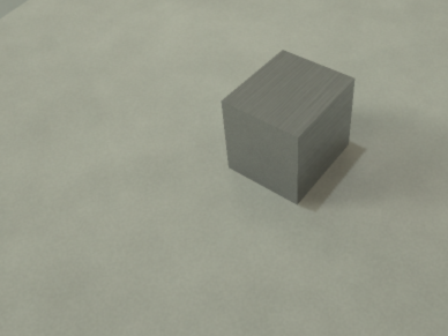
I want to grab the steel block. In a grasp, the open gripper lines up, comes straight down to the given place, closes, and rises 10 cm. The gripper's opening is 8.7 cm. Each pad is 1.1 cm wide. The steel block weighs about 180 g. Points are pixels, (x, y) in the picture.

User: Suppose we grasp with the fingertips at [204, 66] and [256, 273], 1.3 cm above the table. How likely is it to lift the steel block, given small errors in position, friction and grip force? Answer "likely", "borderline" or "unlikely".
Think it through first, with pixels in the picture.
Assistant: Way in: clear.
The fingers overlap it by 1.6 cm from their tips.
They meet a corner or a slope.
That's too steep for friction to hold.
Answer: unlikely
